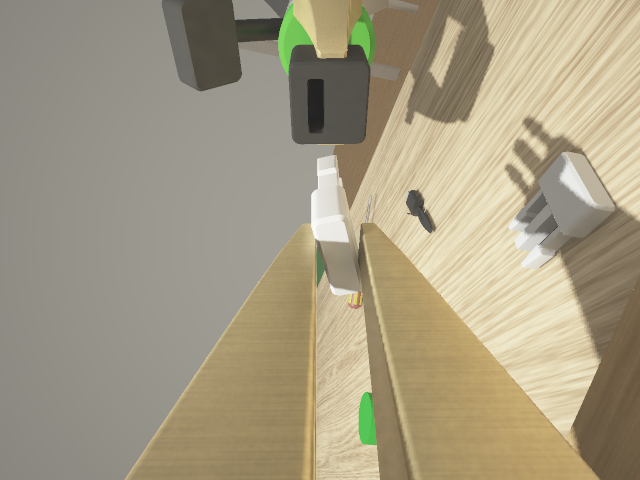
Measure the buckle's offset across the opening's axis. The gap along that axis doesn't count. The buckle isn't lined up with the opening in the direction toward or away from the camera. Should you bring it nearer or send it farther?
Nearer
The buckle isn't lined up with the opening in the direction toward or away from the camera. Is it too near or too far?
Too far
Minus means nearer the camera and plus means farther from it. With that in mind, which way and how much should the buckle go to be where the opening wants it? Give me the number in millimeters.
-1.7 mm
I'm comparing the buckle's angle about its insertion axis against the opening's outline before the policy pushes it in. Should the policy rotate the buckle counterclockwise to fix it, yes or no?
No.
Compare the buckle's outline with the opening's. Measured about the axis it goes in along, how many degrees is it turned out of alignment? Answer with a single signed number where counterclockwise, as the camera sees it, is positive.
+12.9 degrees
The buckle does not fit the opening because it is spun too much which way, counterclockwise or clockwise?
counterclockwise
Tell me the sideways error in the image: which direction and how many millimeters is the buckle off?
Right, 5.5 mm
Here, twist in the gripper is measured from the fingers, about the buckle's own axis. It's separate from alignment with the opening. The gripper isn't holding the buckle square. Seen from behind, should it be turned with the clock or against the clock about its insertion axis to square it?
It should be turned with the clock.
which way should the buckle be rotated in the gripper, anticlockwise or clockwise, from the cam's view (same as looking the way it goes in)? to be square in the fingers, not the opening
clockwise
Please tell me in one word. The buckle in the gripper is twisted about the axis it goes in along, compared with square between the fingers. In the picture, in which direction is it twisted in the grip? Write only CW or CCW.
CCW
